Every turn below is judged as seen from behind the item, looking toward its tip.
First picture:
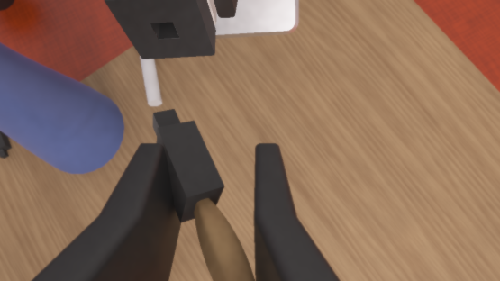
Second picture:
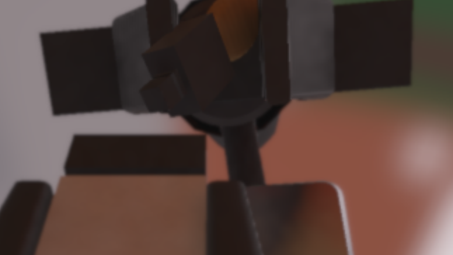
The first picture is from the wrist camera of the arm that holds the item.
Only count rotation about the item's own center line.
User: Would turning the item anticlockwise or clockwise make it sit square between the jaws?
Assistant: Anticlockwise
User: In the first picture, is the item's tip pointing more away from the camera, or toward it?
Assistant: Away
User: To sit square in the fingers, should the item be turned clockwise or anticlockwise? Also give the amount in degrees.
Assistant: 18 deg anticlockwise
